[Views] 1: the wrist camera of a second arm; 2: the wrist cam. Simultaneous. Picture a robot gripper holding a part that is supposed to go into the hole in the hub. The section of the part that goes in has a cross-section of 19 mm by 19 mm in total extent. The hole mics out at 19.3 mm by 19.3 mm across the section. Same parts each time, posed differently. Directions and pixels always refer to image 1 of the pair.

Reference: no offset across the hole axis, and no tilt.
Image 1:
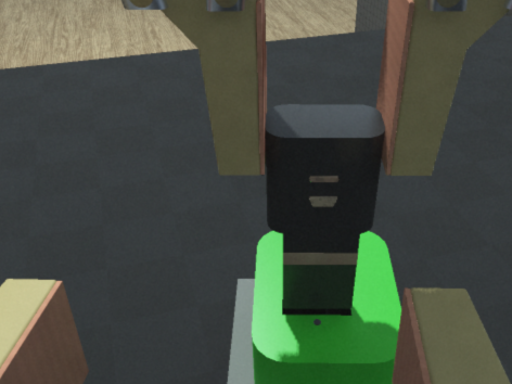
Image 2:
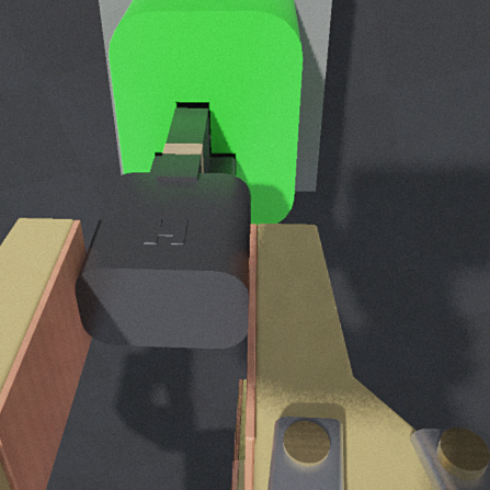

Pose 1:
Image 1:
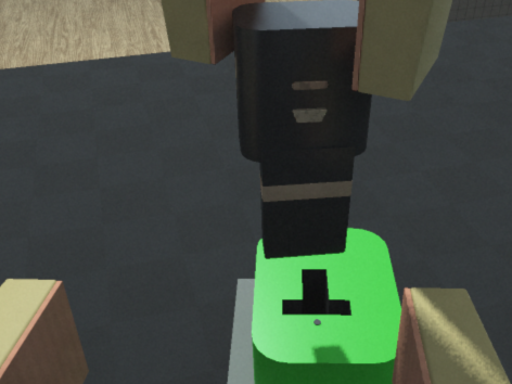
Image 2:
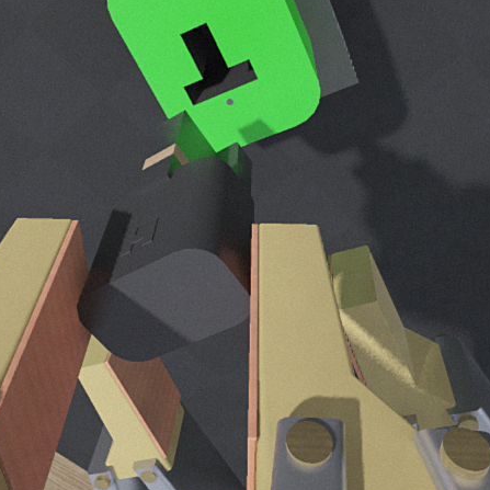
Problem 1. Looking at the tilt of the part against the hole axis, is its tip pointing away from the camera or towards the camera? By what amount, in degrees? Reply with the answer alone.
0°
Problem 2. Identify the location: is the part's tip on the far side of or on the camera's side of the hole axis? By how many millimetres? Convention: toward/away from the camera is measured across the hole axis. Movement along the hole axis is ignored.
camera's side, 8.9 mm
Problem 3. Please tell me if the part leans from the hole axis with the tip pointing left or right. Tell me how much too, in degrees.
0°
